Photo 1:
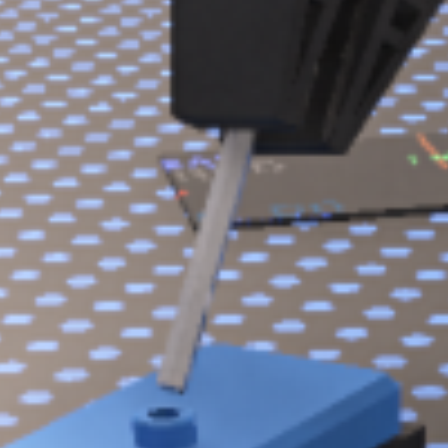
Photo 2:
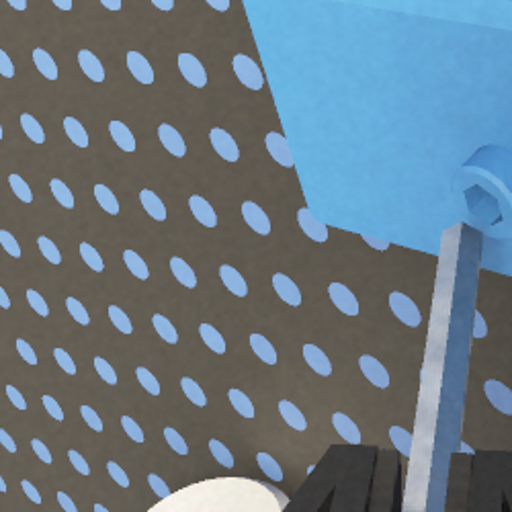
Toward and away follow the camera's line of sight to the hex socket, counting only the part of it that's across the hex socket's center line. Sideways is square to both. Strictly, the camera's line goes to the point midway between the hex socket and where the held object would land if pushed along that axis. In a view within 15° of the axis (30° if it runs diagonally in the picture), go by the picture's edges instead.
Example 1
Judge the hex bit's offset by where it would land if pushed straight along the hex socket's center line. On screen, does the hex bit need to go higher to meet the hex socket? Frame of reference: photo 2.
Yes
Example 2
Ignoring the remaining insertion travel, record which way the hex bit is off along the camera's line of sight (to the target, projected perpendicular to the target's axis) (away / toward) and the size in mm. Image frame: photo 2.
Away, 1 mm
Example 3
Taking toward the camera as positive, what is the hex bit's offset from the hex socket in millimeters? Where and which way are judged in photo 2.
-1 mm
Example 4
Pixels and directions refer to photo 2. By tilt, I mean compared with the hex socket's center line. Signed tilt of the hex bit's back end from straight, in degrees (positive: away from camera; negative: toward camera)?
-28°
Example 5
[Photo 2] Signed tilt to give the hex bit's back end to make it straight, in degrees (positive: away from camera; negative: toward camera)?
+28°
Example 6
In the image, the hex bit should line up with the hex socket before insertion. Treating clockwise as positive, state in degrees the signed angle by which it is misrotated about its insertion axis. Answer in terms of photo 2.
+13°
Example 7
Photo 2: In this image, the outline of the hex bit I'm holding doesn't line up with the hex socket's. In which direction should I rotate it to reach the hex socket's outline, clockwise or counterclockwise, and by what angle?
Counterclockwise, 13°.
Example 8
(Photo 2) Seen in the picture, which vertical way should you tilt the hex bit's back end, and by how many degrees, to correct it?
Up, 21°
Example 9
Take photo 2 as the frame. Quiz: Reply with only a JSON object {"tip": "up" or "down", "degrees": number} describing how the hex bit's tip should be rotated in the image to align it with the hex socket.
{"tip": "down", "degrees": 21}
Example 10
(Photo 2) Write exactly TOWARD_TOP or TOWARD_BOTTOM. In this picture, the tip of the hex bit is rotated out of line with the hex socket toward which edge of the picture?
TOWARD_TOP
